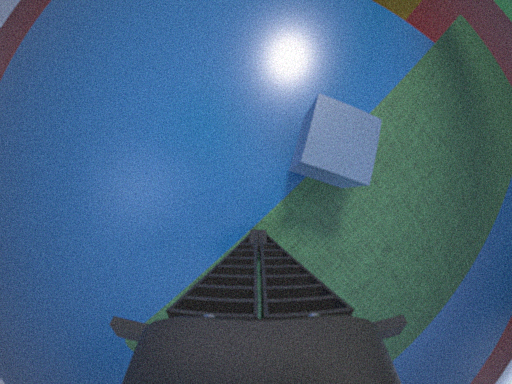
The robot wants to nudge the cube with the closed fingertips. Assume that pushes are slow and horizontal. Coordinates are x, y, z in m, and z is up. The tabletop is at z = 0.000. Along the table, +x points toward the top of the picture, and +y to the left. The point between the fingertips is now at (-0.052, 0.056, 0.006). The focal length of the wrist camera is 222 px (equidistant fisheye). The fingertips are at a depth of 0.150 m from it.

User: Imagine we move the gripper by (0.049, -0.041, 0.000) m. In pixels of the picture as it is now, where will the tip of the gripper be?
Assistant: (316, 165)

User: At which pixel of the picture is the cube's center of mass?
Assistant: (333, 146)

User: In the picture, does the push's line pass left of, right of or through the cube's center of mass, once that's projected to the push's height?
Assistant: Through it

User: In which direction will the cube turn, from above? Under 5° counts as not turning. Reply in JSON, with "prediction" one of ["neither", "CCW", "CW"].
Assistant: {"prediction": "neither"}

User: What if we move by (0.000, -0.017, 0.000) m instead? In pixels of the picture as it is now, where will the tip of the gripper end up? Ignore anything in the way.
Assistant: (282, 235)
